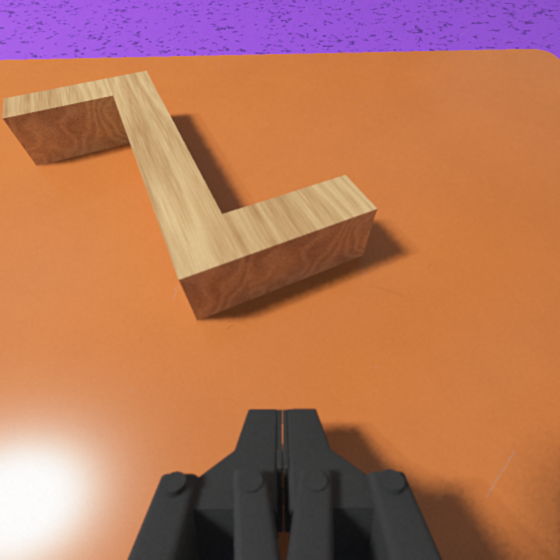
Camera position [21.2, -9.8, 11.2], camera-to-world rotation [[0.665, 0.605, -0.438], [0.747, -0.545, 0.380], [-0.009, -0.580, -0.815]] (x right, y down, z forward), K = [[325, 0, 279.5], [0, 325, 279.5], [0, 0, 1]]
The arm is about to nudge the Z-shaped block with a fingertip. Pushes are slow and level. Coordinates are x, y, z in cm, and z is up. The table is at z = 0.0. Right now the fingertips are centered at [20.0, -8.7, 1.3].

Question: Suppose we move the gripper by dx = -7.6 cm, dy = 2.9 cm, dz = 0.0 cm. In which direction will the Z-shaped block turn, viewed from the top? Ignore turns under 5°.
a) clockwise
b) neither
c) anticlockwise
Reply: b

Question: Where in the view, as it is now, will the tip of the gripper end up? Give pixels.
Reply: [212, 236]

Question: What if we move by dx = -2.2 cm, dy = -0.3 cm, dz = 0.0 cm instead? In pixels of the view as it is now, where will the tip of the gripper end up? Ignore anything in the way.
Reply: [228, 387]

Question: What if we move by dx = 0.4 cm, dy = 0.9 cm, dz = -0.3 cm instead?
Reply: [315, 429]

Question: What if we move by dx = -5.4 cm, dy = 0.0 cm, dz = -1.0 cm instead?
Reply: [187, 326]
